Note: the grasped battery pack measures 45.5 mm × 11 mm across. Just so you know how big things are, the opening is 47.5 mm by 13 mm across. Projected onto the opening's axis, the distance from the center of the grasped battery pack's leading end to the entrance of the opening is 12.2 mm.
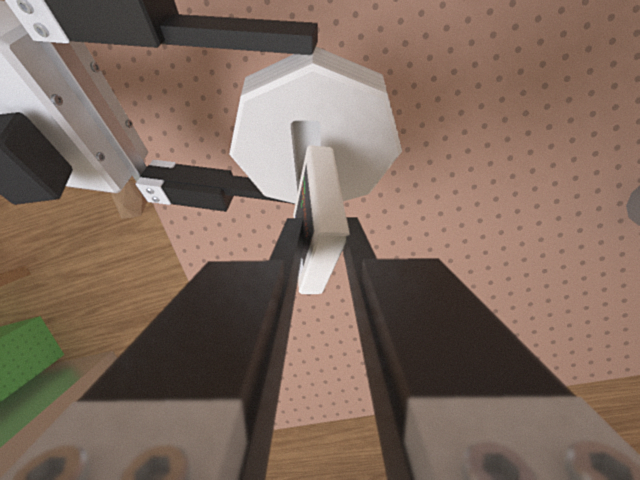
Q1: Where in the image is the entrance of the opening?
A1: (307, 163)
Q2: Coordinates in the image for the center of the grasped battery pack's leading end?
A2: (310, 184)
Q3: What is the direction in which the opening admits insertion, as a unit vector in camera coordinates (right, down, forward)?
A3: [-0.01, -0.83, 0.56]
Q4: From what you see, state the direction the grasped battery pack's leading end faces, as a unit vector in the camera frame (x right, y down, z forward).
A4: [-0.10, -0.82, 0.57]
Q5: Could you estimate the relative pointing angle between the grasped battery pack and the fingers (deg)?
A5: 38°
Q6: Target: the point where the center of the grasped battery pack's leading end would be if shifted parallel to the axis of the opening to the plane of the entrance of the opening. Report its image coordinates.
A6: (311, 166)
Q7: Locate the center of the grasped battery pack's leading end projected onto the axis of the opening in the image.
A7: (307, 181)
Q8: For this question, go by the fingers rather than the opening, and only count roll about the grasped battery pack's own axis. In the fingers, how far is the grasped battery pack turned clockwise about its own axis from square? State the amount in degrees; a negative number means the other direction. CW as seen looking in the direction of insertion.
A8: 12
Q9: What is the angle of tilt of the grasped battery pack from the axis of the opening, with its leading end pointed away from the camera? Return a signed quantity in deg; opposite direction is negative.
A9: 1
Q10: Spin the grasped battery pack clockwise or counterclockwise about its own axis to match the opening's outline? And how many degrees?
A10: counterclockwise, 12°
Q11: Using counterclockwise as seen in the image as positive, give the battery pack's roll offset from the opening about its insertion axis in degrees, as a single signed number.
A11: -12
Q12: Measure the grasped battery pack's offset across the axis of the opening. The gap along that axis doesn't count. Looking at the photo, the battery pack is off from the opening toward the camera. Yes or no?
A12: No
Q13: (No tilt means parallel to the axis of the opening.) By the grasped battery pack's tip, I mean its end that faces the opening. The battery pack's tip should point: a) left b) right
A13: b
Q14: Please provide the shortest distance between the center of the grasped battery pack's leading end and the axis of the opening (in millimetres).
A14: 2.6 mm
